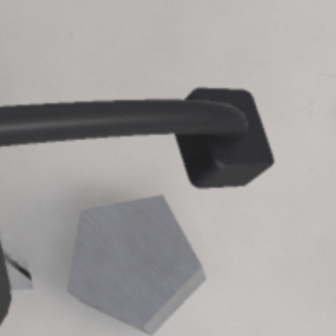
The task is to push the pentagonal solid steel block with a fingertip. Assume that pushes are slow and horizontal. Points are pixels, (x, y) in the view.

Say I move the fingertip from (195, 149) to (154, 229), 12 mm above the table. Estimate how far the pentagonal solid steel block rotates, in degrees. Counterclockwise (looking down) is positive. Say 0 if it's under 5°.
0
